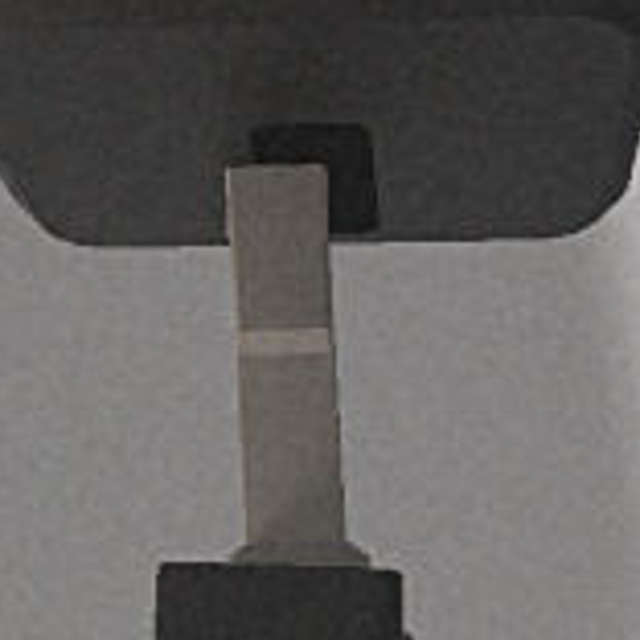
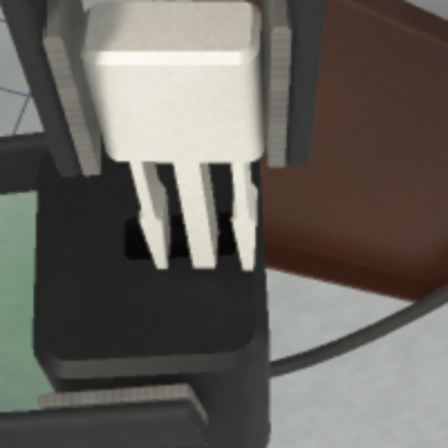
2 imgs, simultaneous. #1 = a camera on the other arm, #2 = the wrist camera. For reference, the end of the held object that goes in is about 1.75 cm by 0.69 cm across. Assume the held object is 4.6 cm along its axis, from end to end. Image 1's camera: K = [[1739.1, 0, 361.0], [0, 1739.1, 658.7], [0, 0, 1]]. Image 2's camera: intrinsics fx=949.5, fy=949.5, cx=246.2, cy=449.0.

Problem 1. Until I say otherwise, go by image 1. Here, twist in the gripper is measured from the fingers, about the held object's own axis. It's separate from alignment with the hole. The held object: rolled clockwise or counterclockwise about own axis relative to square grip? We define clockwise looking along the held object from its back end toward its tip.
Clockwise

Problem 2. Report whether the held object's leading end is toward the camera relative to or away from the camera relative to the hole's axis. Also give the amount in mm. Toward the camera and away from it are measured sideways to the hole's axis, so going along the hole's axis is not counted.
Away, 4 mm

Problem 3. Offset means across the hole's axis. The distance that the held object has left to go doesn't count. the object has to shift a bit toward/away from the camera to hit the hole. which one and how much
toward, 4 mm

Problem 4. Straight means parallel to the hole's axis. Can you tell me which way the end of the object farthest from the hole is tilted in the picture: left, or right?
Right

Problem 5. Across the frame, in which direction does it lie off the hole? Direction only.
left

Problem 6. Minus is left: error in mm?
-3 mm
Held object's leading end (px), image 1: (275, 214)
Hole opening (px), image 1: (318, 182)
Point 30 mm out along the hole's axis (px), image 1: (316, 598)
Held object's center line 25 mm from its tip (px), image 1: (293, 545)
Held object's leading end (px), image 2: (206, 251)
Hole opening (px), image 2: (181, 236)
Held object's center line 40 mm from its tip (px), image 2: (175, 67)
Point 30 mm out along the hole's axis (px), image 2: (160, 116)
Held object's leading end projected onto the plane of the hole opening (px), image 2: (206, 253)
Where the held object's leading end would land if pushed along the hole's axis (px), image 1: (275, 207)
